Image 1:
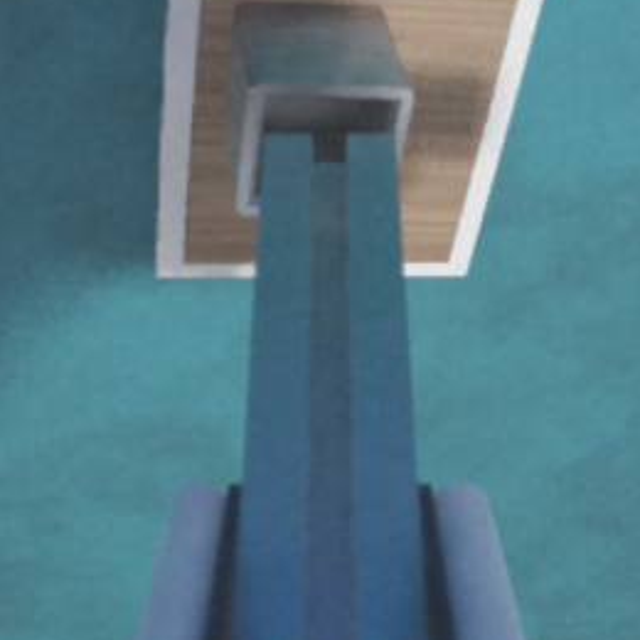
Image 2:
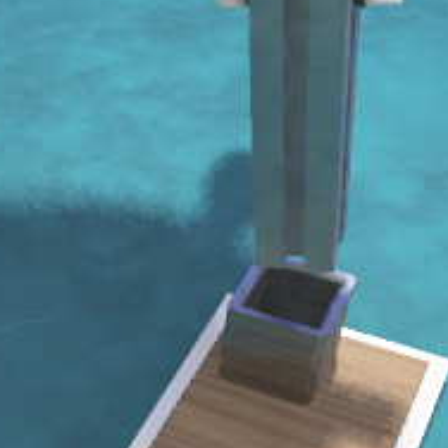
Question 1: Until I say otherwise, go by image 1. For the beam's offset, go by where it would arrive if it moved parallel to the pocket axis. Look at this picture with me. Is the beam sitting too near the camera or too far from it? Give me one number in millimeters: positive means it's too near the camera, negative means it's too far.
+4 mm
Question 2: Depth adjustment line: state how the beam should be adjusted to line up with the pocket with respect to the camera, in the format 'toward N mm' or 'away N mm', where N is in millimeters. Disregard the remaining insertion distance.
away 4 mm
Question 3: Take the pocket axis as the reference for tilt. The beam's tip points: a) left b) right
b
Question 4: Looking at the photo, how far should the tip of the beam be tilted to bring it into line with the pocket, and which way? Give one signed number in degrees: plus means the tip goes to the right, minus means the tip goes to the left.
-8°
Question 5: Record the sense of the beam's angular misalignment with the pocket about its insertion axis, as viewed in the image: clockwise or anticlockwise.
anticlockwise
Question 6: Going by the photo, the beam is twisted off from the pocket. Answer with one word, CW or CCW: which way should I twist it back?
CW
